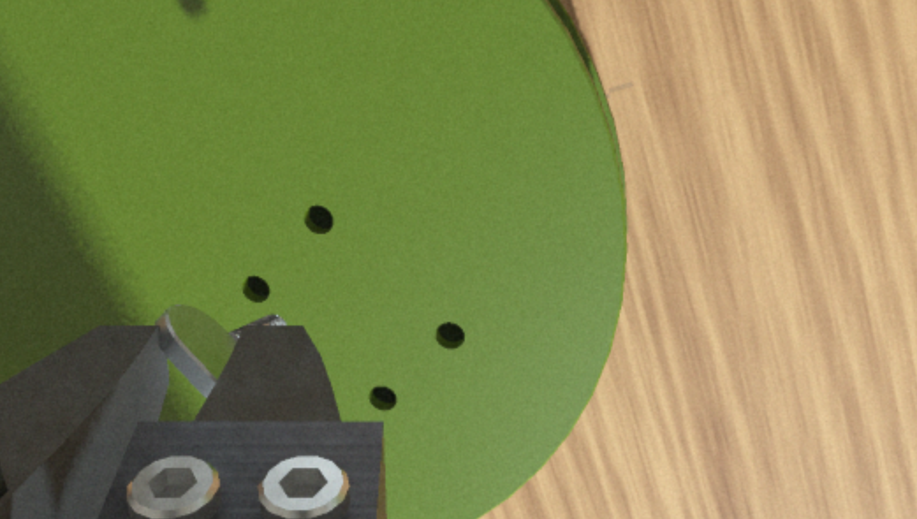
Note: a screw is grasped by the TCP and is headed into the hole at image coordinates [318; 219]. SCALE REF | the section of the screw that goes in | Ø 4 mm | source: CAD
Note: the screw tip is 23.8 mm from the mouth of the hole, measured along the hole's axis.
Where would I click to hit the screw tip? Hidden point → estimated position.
[274, 328]

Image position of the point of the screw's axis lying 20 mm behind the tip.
[207, 360]

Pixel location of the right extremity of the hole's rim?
[333, 220]

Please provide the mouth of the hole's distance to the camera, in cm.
14.8 cm

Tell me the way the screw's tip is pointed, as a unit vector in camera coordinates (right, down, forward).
[0.21, -0.13, 0.97]

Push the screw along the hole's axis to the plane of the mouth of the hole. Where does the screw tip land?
[324, 259]

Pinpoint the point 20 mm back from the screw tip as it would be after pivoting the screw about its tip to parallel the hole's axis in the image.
[215, 406]

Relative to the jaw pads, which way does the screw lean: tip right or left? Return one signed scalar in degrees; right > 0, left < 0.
12

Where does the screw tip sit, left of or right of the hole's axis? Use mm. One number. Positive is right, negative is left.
0.7

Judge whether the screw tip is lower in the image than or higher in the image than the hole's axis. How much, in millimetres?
lower, 6.6 mm

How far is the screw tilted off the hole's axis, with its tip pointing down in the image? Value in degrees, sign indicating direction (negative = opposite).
16

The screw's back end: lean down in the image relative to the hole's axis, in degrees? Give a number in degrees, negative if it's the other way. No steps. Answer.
-16

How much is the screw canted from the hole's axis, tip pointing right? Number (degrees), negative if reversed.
2

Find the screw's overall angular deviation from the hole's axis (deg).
16°
